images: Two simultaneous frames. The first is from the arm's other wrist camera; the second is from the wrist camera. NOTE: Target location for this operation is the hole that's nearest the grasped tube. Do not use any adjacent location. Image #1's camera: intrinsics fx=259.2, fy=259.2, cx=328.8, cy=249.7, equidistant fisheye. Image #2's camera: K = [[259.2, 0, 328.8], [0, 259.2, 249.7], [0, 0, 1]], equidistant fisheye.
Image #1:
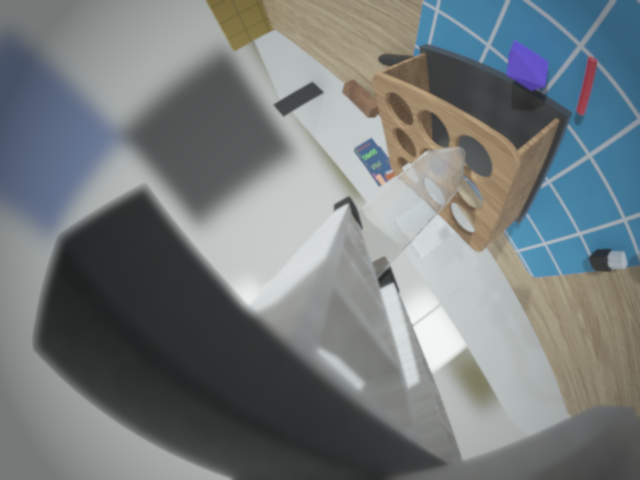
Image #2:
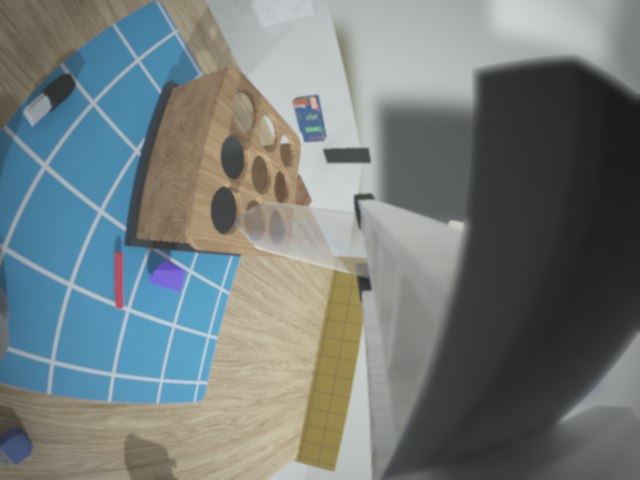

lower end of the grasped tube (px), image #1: [460, 152]
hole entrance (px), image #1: [472, 158]
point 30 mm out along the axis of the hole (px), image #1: [441, 180]
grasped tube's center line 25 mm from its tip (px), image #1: [441, 171]
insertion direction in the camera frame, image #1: [0.82, -0.57, -0.01]
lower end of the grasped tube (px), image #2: [239, 221]
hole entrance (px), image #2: [227, 210]
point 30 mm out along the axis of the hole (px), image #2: [265, 209]
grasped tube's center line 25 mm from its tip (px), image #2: [265, 225]
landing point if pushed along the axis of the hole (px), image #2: [230, 220]
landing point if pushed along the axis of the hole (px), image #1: [467, 147]
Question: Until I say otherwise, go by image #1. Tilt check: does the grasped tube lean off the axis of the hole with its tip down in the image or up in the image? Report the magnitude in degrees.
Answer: up, 7.1°
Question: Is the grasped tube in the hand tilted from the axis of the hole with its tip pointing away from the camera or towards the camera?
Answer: away
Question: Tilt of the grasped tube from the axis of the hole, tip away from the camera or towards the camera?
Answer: away
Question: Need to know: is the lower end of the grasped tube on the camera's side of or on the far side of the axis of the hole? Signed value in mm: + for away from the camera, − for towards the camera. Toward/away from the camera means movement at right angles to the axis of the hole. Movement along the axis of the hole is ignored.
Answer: -3.0
